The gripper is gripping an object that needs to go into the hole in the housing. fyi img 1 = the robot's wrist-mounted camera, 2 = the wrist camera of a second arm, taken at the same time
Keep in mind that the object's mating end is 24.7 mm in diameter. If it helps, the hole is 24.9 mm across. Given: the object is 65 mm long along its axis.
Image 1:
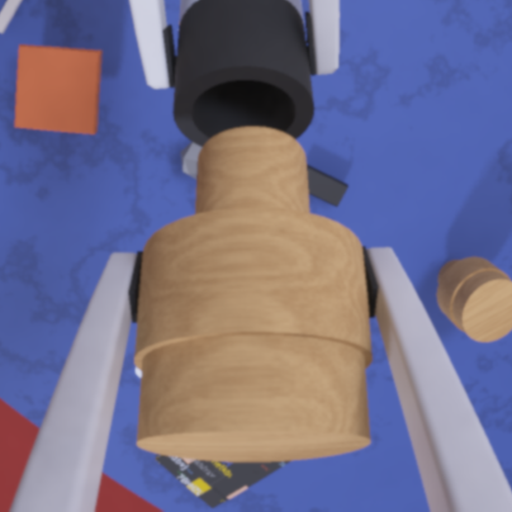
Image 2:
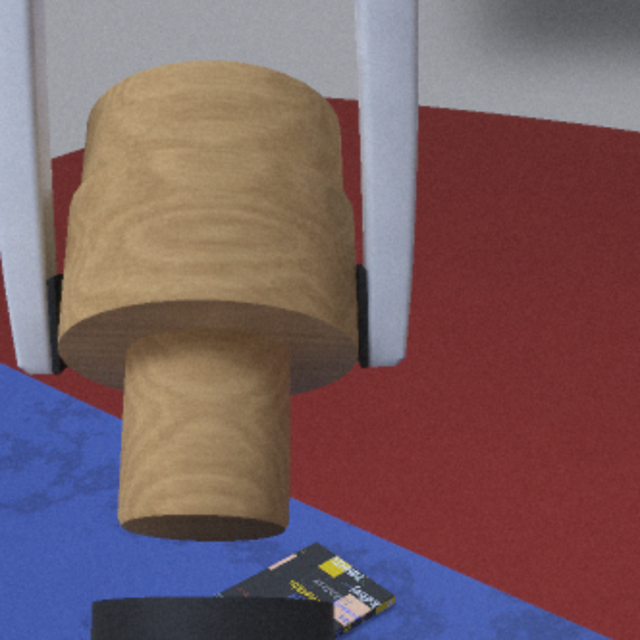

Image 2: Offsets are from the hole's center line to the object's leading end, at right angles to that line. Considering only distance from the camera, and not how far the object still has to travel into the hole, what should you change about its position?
Move it closer to the camera

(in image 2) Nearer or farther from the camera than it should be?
farther

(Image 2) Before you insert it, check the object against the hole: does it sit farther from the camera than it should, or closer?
Farther

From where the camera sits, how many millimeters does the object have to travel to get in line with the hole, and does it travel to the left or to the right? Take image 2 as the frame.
1 mm, to the right

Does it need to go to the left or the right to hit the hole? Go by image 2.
right
